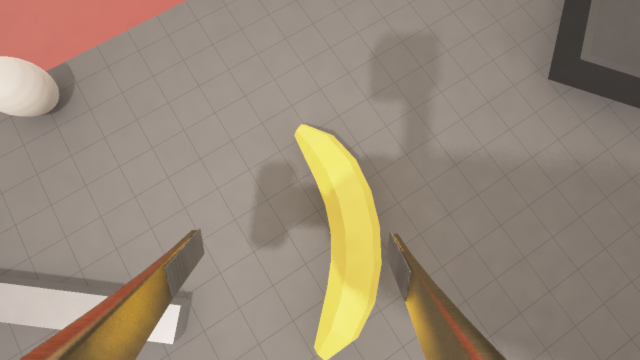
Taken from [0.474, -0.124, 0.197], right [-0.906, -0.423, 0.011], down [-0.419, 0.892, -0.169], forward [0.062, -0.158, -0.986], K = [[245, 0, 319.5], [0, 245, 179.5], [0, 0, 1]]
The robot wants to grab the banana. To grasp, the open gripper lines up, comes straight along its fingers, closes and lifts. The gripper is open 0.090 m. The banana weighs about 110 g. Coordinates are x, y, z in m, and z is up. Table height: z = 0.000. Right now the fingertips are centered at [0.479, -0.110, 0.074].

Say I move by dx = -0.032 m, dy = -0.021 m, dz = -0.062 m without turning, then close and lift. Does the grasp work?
Yes.
